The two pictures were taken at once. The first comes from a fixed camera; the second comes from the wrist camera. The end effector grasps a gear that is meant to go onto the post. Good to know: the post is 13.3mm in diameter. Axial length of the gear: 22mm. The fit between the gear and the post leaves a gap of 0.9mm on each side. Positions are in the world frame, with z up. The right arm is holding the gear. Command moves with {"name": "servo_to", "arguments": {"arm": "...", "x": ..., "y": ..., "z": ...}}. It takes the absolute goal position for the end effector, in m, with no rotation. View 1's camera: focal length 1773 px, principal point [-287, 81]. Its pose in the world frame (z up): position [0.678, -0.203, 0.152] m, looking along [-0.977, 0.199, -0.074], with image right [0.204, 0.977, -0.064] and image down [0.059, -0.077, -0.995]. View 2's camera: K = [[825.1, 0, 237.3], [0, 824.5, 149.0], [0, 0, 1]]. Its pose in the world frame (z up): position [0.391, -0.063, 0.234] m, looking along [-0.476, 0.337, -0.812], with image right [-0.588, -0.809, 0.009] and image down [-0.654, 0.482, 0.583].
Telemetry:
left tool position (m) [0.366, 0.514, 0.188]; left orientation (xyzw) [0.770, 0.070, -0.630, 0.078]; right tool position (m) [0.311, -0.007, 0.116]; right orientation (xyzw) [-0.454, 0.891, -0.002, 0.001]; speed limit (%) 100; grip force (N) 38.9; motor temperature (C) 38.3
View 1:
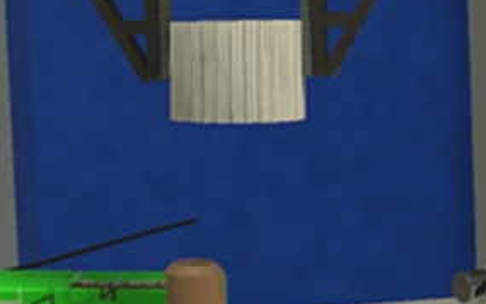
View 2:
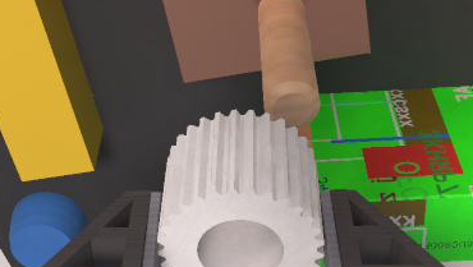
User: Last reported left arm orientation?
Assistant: [0.770, 0.070, -0.630, 0.078]

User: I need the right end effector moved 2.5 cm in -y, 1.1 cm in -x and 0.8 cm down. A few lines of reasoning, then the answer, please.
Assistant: Now at [0.311, -0.007, 0.116]
Move by [-0.011, -0.025, -0.008]
x: 0.311 - 0.011 = 0.300
y: -0.007 - 0.025 = -0.032
z: 0.116 - 0.008 = 0.108
Answer: {"name": "servo_to", "arguments": {"arm": "right", "x": 0.300, "y": -0.032, "z": 0.108}}
